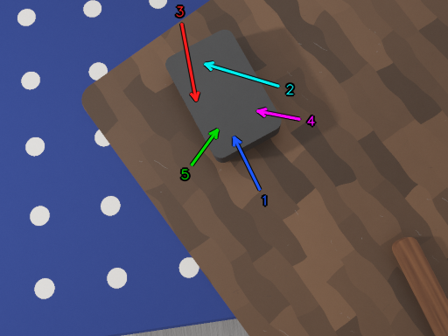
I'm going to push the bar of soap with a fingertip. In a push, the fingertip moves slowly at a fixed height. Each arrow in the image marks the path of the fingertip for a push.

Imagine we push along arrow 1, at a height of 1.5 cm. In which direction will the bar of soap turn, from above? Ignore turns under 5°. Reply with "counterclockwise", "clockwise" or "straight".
straight
